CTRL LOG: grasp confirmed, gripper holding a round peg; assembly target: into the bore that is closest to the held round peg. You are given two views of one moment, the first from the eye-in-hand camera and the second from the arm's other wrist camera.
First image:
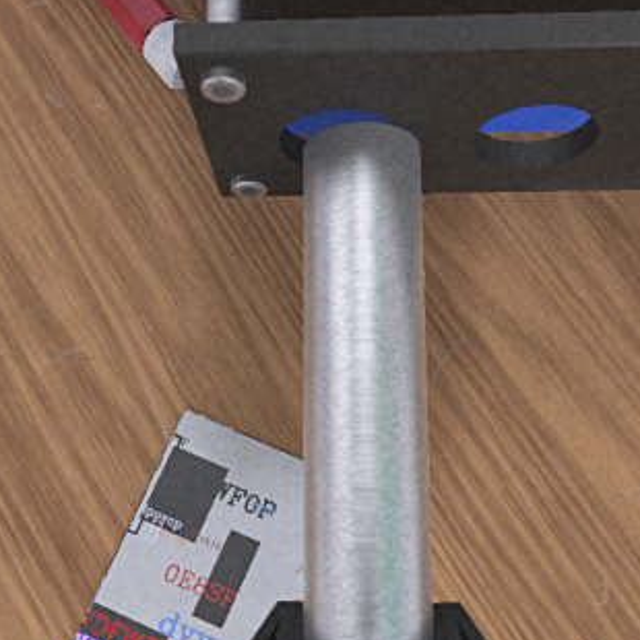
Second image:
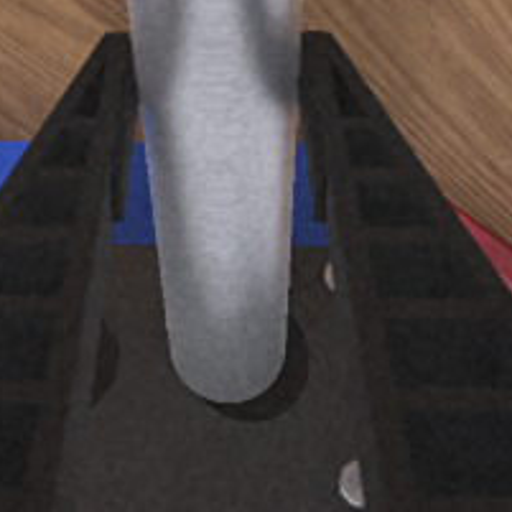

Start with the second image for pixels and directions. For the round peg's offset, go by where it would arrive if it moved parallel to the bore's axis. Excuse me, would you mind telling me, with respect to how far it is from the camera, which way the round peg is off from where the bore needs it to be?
Too far from the camera
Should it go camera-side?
Yes.
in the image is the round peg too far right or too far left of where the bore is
too far left
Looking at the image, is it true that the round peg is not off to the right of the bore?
Yes
